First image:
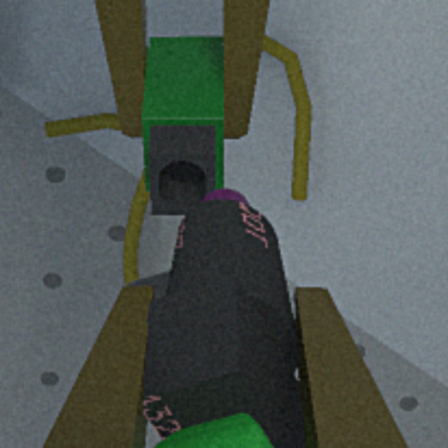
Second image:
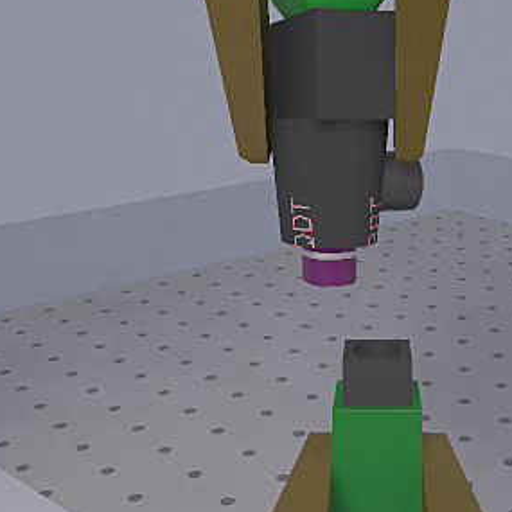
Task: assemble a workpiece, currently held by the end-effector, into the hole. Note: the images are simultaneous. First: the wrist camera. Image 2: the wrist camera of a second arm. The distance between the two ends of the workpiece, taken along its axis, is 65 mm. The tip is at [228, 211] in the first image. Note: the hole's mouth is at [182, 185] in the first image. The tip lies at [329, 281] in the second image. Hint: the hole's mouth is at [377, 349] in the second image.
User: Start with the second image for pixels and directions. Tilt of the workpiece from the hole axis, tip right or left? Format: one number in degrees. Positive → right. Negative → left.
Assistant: 0
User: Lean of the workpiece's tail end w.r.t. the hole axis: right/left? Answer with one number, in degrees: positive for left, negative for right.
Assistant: 0
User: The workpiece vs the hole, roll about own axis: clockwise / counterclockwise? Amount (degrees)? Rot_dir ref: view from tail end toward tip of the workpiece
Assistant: counterclockwise, 23°
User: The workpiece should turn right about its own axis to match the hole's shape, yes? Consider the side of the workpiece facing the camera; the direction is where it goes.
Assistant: no
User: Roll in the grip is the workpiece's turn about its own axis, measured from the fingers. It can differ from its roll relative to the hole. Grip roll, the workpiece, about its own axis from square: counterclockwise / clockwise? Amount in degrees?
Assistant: counterclockwise, 23°
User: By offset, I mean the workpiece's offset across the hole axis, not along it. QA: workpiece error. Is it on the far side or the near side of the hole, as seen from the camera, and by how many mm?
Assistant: Near side, 5.6 mm
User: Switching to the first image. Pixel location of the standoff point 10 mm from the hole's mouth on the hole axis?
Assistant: [180, 229]
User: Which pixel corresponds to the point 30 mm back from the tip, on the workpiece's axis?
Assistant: [229, 379]
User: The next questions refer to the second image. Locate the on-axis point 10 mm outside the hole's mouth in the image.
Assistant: [377, 287]
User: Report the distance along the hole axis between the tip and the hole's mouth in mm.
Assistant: 12.1 mm
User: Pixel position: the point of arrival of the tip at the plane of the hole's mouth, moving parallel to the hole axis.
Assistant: [329, 358]
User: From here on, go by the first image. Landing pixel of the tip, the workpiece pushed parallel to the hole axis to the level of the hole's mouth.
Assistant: [227, 158]
